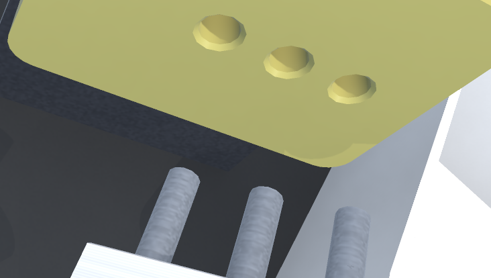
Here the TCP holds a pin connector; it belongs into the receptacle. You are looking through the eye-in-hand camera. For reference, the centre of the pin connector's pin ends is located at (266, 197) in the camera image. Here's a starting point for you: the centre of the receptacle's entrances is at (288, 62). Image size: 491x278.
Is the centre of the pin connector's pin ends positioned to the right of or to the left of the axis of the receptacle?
Left

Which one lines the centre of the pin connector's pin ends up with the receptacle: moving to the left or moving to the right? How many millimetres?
Right, 4 mm

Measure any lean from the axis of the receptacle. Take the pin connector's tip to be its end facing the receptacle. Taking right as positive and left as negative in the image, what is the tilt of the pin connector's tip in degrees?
12°

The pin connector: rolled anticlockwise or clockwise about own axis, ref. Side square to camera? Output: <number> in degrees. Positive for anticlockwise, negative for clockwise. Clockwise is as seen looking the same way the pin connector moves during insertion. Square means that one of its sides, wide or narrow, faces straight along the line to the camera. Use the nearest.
4

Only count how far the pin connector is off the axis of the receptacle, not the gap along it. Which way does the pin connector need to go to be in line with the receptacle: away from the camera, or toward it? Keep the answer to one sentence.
It needs to go toward the camera.

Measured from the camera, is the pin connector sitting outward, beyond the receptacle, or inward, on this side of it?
Outward

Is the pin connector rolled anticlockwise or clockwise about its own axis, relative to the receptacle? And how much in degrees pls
Anticlockwise, 30 degrees

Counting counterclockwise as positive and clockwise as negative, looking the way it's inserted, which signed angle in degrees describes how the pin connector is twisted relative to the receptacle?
30°

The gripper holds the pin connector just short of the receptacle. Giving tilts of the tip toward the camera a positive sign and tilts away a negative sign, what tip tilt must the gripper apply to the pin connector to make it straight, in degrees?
+9°

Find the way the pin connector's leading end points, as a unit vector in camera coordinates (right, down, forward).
[0.26, -0.69, 0.68]

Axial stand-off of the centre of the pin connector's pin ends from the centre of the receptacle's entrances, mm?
20 mm

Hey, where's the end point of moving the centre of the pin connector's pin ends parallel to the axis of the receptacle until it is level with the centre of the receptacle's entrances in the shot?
(266, 86)

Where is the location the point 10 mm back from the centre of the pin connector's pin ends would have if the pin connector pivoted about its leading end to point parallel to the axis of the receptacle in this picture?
(266, 266)
